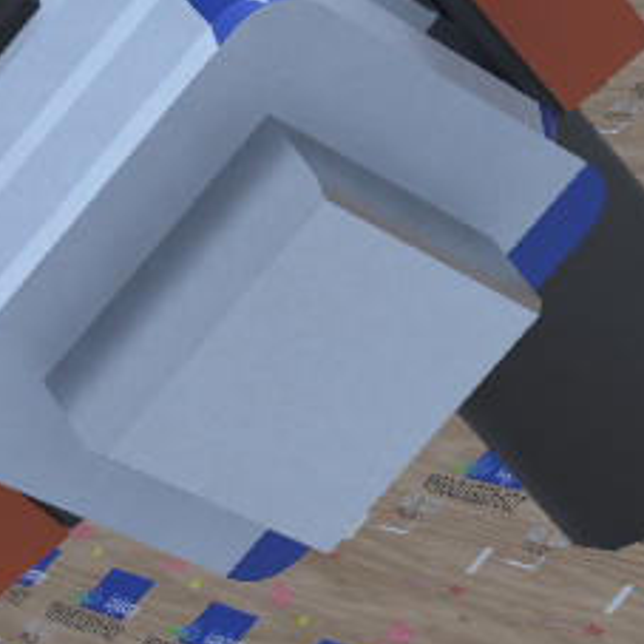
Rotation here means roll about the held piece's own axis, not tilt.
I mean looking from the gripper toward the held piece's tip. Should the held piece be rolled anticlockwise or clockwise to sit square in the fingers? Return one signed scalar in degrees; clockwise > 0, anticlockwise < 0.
-13
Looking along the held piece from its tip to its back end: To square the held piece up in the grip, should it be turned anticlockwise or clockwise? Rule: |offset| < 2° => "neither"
Clockwise
